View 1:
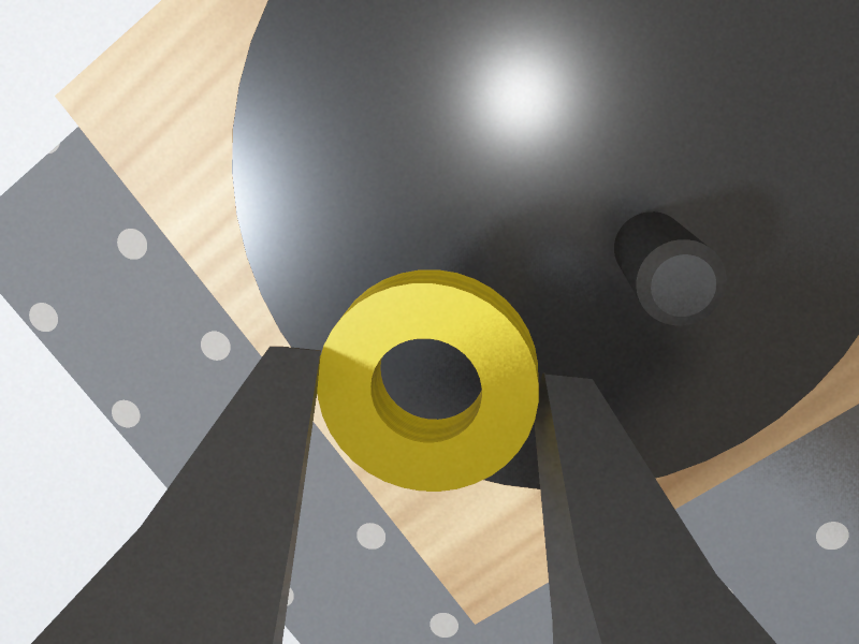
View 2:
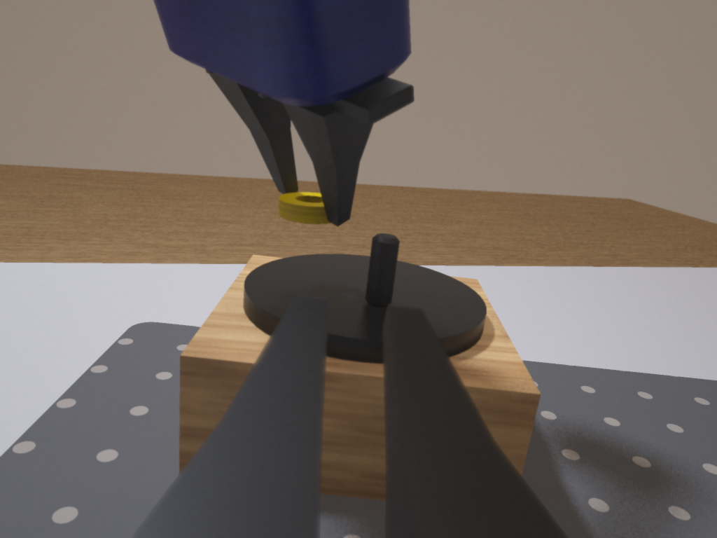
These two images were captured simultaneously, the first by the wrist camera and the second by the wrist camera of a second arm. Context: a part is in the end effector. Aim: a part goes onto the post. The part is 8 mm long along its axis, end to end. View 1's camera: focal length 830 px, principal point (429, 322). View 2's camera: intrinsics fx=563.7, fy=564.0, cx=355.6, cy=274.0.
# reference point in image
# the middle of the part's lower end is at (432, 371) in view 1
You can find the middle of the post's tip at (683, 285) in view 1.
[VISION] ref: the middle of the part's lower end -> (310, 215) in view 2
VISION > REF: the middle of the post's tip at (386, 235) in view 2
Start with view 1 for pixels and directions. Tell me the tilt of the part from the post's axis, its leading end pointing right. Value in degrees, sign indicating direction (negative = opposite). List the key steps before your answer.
Leading end at (432, 371)
10 mm back along its center line: (423, 398)
If it were straight, that would be at (424, 396)
The difference has a component of 1.3 px left
At about 7.8 px/mm, that's 1.3 / 7.8 = 0.2 mm
Its back end leans asin(0.2 / 10) = 1° that way, so its leading end points right
=> 1

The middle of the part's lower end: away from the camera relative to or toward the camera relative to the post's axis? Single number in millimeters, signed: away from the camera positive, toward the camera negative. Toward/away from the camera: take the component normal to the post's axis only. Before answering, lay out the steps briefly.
View 1: leading end at (432, 371), post at (683, 285)
View 2: leading end at (310, 215), post at (386, 235)
Let g be the gap along the axis, d the offset away from view 1's camera, and s the offset to the right in view 1
s ≈ -35.0 mm
In view 1 it looks -12.1 mm out along the axis: 0.29 g + 0.81 d + 0.51 s = -12.1
In view 2 it looks 4.8 mm out along the axis: 0.97 g - 0.22 d - 0.09 s = 4.8
Solving: g = 3.1 mm, d = 6.0 mm
=> 6.0

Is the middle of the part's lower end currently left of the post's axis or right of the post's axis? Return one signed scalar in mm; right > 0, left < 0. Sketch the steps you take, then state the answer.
Leading end at (432, 371), post at (683, 285)
Gap along the axis ≈ 2.9 mm
Pushed straight on, it lands at (434, 364)
Its miss has a component of 257.6 px left
Scale that way ≈ 7.36 px/mm
Offset = 257.6 / 7.36 = 35.0 mm
=> -35.0

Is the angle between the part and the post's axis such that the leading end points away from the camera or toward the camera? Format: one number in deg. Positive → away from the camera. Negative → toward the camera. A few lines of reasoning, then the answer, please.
Leading end at (432, 371)
10 mm back along its center line: (423, 398)
If it were straight, that would be at (424, 396)
The difference has a component of 2.5 px away from the camera
At about 7.51 px/mm, that's 2.5 / 7.51 = 0.3 mm
Its back end leans asin(0.3 / 10) = 2° that way, so its leading end points toward the camera
=> -2

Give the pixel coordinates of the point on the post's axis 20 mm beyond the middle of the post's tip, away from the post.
(717, 325)

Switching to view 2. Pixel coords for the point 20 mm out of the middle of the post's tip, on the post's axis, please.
(392, 189)

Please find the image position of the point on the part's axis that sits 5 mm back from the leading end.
(311, 204)

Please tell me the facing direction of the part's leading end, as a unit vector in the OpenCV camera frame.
[-0.07, 0.94, 0.33]

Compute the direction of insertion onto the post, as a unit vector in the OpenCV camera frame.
[-0.10, 0.94, 0.31]

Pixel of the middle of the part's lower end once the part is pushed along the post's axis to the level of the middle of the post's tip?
(310, 222)
